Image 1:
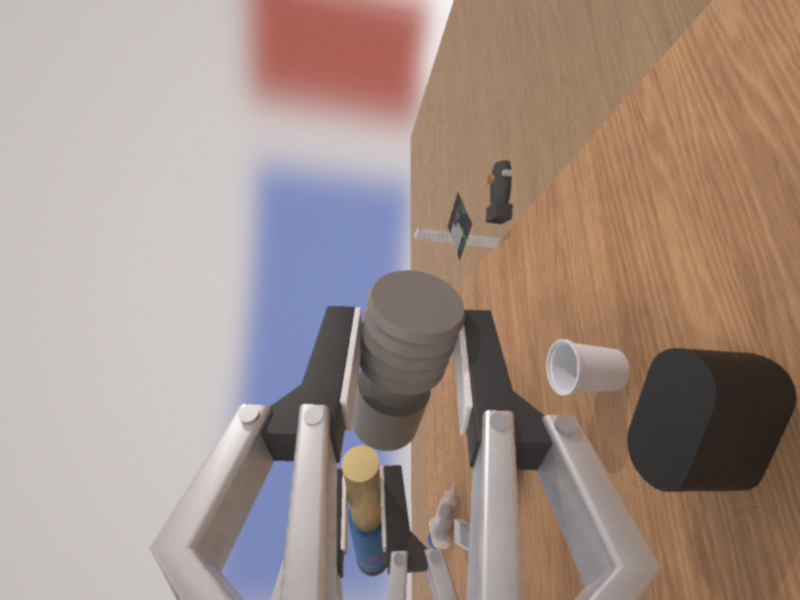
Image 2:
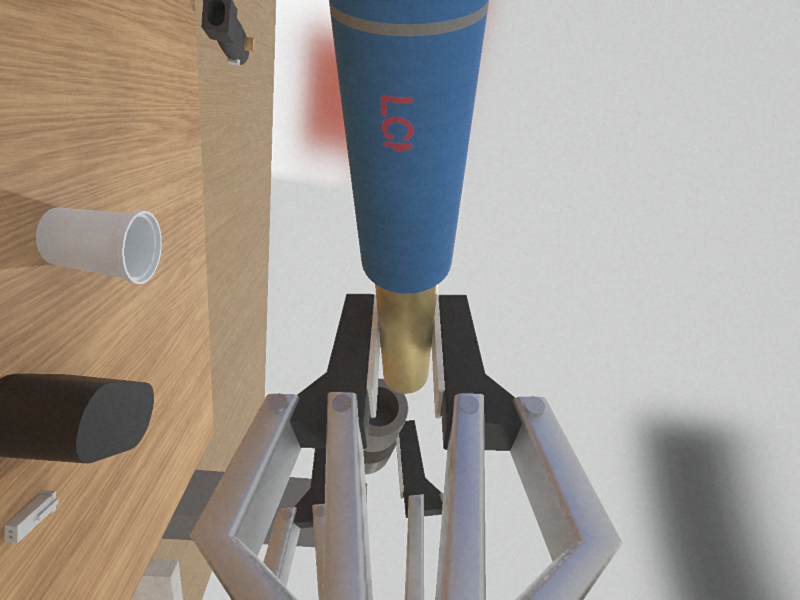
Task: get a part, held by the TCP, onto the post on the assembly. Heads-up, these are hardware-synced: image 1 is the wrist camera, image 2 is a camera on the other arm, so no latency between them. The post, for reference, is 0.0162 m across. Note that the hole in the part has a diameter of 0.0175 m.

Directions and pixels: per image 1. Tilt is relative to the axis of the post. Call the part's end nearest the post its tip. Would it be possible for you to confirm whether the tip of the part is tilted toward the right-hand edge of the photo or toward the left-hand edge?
It is tilted toward the left-hand edge.

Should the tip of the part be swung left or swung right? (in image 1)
It should be swung right.

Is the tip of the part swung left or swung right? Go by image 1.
It's swung left.

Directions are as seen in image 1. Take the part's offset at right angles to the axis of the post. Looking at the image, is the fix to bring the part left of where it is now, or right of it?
The fix is to bring it left.
